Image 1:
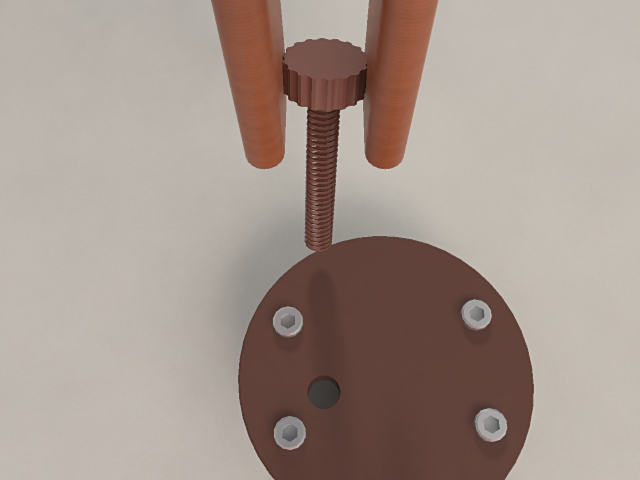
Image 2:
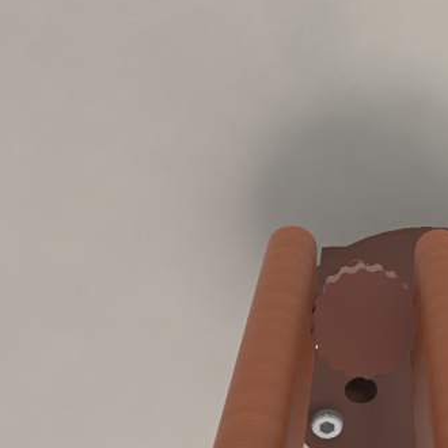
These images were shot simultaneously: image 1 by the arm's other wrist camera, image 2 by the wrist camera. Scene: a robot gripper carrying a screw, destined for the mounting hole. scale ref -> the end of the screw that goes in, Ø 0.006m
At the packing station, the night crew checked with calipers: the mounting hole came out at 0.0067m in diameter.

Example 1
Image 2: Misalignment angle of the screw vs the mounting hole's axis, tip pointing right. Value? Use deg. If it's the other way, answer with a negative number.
-1.9
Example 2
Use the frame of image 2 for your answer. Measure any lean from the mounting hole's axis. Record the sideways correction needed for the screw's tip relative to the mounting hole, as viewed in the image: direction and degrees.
Right, 1.9°
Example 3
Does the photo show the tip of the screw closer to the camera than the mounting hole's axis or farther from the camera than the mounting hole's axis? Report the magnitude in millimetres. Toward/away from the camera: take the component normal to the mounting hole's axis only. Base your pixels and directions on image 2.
30.5 mm closer
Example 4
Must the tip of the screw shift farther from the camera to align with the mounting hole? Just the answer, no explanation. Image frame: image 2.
yes
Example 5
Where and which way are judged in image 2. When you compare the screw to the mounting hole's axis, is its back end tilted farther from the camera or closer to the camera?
closer
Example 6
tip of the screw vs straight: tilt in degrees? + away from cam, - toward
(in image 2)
+24.8°
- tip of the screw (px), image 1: x=318, y=242
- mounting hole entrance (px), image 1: x=323, y=392
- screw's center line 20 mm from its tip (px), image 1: x=321, y=166
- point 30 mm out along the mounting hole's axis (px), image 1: x=323, y=367
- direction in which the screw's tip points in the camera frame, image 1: [-0.04, 0.72, 0.70]
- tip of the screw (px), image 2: x=357, y=274
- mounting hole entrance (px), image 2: x=361, y=390
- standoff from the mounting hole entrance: 4.8 mm
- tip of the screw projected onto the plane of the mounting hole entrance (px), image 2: x=358, y=260
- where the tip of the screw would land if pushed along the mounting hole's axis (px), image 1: x=318, y=250
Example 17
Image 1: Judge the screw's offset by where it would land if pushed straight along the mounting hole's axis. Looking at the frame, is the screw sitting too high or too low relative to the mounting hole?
Too high
